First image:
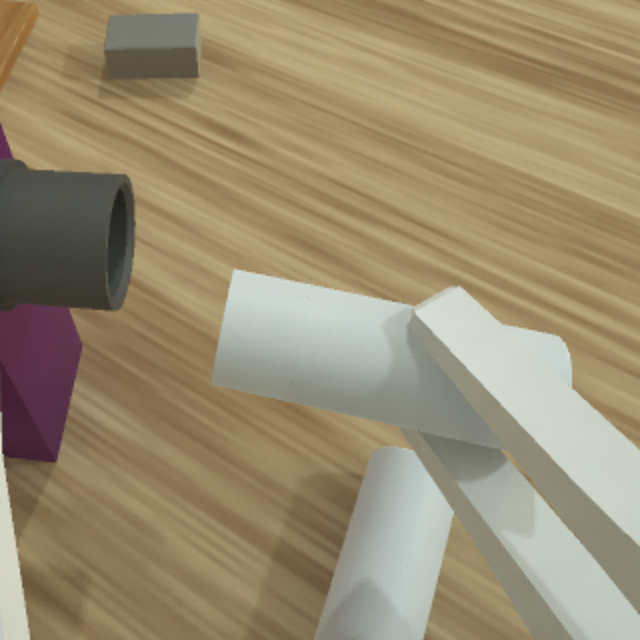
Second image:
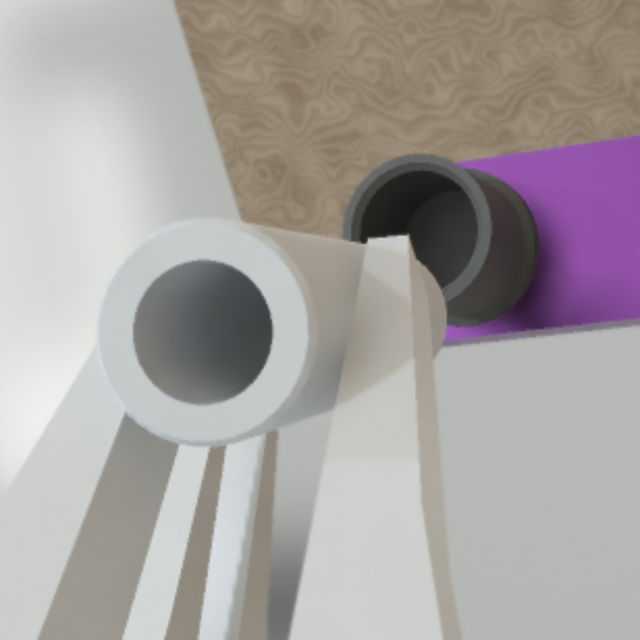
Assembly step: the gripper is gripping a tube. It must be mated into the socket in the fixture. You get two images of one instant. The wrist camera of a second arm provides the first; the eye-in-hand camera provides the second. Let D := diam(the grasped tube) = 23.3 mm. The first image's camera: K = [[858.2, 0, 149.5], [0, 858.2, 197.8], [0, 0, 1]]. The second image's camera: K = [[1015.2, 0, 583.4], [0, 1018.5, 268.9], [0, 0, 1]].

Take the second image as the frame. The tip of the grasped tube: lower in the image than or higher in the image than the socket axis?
lower
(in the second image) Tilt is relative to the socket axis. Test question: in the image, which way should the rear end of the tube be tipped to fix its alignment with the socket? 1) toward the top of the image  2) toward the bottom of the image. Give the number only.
1
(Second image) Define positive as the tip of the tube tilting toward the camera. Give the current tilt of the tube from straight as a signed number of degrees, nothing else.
-8
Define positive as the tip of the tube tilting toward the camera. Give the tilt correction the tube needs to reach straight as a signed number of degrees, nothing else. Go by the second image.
8
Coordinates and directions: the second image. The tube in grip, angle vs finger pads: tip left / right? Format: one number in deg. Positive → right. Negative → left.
0
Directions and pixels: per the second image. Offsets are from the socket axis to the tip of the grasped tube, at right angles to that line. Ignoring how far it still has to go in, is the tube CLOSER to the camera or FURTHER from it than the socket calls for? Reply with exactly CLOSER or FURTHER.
CLOSER
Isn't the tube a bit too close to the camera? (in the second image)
Yes
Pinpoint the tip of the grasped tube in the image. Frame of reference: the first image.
(222, 326)
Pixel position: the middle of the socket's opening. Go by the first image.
(121, 242)
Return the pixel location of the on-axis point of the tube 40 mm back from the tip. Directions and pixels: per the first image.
(426, 370)
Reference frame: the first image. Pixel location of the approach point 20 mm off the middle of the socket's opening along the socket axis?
(213, 248)
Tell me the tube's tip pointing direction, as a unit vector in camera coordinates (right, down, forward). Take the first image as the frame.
[-0.97, -0.19, 0.13]
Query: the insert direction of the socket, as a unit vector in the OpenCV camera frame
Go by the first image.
[-0.98, -0.06, 0.18]
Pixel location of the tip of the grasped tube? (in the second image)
(376, 318)
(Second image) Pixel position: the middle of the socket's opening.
(415, 231)
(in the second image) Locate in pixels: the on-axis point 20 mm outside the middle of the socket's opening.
(372, 215)
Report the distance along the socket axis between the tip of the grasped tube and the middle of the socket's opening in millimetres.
24 mm
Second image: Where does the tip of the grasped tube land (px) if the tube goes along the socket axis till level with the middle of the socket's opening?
(427, 325)
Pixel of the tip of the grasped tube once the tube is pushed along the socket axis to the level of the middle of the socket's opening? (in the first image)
(107, 316)
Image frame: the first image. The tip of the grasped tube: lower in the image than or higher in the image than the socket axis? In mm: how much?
lower, 16 mm
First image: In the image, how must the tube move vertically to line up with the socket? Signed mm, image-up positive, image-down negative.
+16 mm
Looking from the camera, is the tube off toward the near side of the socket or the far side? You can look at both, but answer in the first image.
Near side
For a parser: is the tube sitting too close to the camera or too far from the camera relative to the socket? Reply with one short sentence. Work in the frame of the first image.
It is too close to the camera.
